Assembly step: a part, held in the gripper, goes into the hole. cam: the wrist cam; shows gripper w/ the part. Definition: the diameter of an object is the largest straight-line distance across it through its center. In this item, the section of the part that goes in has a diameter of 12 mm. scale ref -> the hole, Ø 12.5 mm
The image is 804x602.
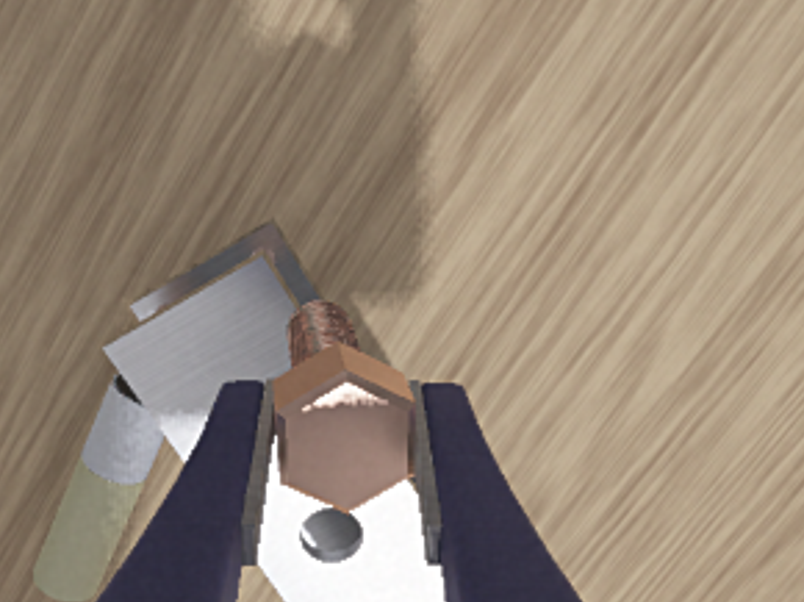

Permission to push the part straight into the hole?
No. Tilt the part's tail end 6.1 degrees left, pivoting on its tip. Move the part 4 mm right and 42 mm to the far side. Then guide it straight in.
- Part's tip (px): (319, 330)
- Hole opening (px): (331, 535)
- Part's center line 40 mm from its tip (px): (343, 427)
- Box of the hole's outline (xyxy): [299, 507, 363, 563]
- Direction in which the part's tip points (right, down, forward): [-0.13, -0.34, 0.93]
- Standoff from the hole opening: 2 mm
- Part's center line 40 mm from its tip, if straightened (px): (312, 428)
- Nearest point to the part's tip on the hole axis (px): (331, 541)
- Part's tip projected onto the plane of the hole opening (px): (320, 327)
